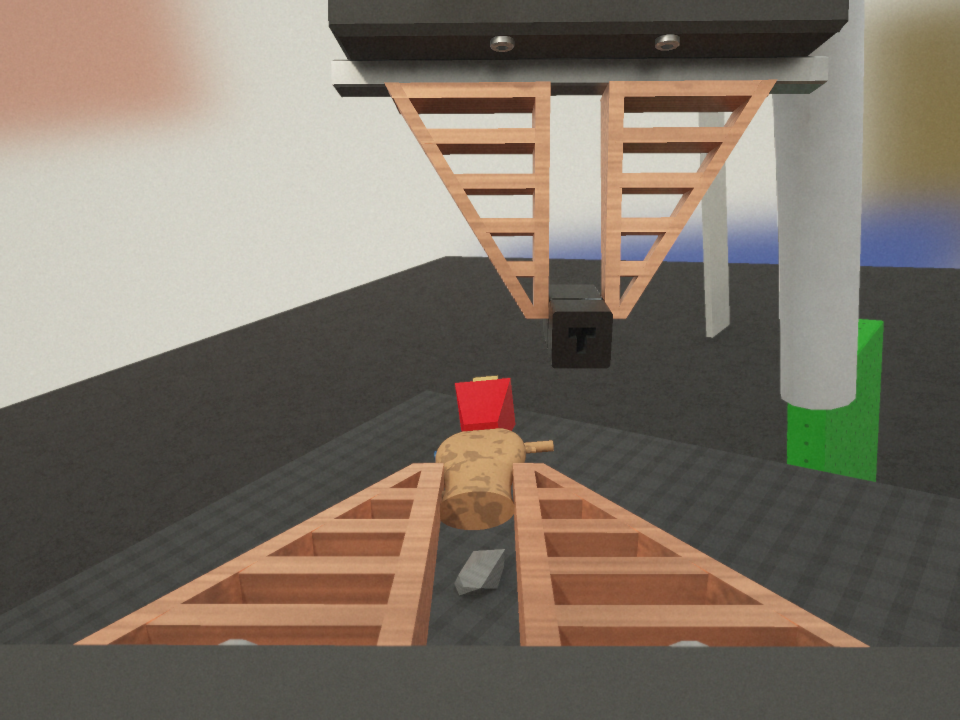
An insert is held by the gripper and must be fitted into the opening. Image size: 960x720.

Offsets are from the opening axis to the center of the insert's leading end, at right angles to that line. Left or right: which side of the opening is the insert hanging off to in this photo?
left

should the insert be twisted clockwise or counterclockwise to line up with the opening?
clockwise

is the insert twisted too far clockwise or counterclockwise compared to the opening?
counterclockwise

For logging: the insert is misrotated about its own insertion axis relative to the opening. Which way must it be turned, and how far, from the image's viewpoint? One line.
clockwise 6 degrees

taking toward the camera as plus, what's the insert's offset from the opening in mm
-6.4 mm

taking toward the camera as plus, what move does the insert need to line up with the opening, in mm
+6.4 mm

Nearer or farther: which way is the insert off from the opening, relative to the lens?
Farther
